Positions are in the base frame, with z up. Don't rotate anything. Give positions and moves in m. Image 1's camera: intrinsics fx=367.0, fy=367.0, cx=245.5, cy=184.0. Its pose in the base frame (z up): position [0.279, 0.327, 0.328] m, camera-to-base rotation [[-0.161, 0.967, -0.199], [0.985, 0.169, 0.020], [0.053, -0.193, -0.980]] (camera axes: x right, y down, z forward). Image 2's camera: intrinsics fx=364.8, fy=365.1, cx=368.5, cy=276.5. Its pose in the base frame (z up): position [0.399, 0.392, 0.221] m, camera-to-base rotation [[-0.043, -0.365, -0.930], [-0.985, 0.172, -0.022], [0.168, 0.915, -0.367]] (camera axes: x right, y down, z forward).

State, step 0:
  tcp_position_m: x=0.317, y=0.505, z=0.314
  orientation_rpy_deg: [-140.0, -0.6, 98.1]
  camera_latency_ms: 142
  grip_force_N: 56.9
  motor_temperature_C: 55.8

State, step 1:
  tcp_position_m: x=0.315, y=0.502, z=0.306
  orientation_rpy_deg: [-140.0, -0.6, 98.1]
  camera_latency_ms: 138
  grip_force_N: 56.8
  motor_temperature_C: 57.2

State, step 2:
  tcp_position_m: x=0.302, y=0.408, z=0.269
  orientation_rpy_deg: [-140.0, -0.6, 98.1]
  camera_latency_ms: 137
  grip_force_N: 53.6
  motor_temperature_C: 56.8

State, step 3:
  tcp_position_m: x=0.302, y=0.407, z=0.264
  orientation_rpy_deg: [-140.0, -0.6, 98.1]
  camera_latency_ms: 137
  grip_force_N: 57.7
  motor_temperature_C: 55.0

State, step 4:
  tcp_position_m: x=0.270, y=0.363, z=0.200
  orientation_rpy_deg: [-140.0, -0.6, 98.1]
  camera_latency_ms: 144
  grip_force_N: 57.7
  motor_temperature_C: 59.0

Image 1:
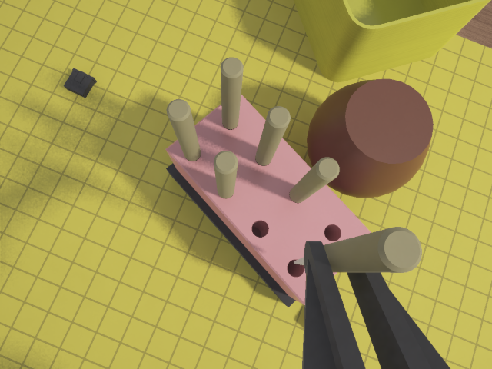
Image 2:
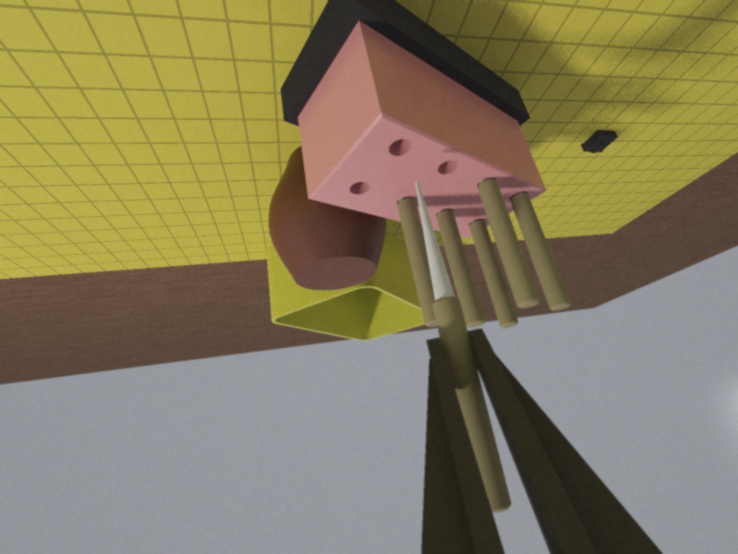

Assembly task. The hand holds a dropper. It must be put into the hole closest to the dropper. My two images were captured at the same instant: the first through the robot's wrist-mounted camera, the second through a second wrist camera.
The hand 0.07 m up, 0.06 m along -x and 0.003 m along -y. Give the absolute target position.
x=0.210, y=0.360, z=0.270
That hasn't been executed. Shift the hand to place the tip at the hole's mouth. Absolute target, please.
x=0.273, y=0.367, z=0.184
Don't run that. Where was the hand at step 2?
x=0.302, y=0.408, z=0.269
